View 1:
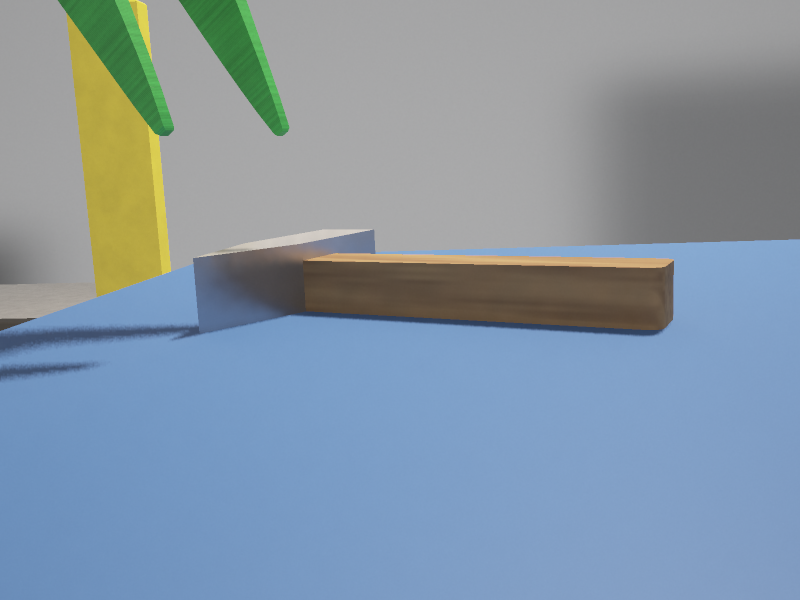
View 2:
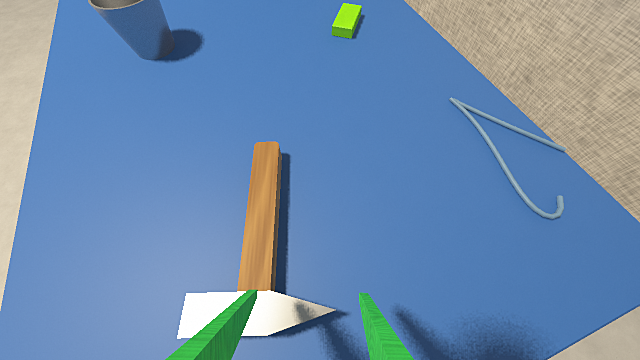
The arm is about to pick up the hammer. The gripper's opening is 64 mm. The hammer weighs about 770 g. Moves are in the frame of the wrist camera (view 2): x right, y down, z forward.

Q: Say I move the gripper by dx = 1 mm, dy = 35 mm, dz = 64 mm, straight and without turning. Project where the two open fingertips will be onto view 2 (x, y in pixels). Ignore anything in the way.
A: (276, 300) and (348, 302)

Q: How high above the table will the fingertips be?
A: 7 mm

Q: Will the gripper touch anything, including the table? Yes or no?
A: Yes
